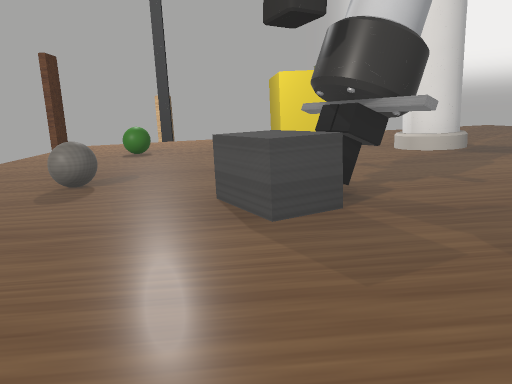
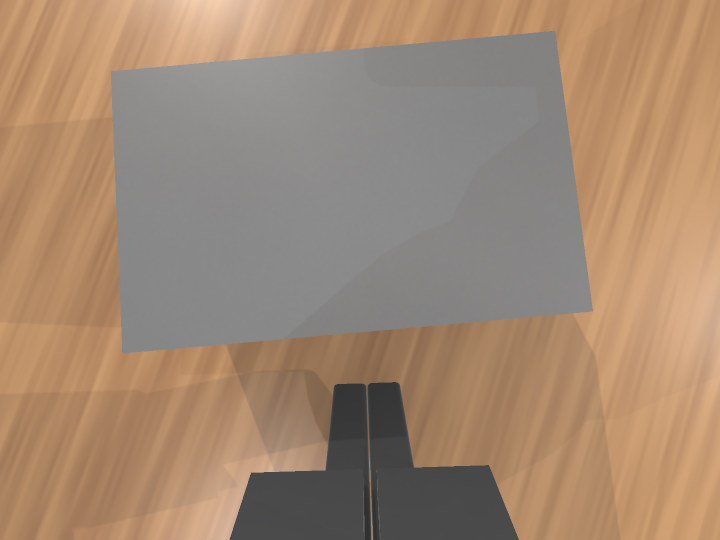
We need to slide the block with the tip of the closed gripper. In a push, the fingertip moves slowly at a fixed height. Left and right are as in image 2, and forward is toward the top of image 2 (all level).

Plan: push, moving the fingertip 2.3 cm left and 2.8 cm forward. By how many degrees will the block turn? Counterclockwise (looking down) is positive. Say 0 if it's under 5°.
-20

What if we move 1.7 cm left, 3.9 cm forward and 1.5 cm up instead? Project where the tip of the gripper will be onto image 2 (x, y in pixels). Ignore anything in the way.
[289, 246]

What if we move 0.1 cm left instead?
[364, 413]
